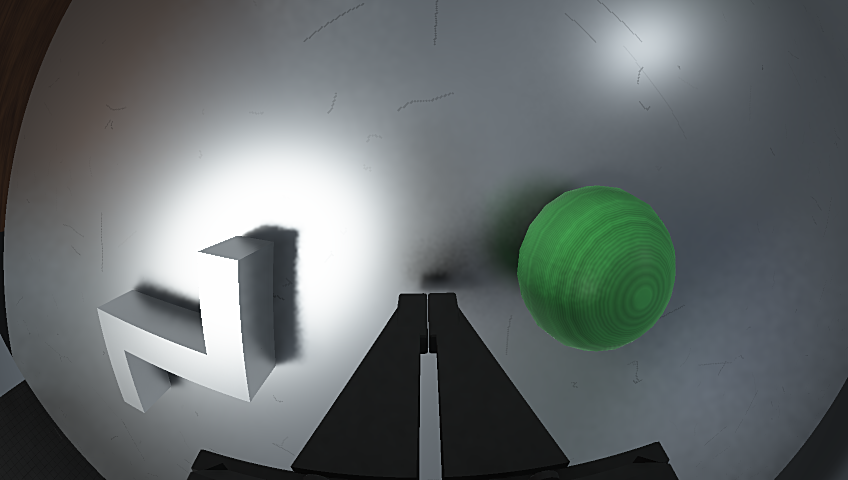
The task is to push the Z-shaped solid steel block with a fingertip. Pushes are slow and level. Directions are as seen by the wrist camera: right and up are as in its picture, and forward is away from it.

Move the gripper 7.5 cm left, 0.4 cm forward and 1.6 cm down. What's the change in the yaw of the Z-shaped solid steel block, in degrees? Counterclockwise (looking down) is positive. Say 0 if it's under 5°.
0
